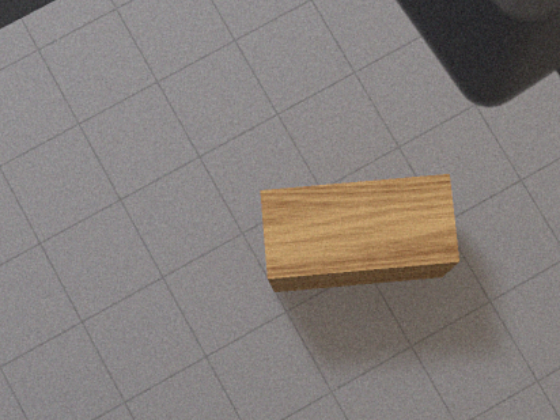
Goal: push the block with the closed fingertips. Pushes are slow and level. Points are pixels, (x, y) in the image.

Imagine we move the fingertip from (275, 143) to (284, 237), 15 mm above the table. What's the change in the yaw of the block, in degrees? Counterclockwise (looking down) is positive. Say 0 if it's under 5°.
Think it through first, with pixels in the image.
In the image, it goes mostly down.
The center of mass is at (356, 236).
The push's line passes left of the center of mass.
Pushing down, left of the center of mass, turns it counterclockwise.
Answer: 40
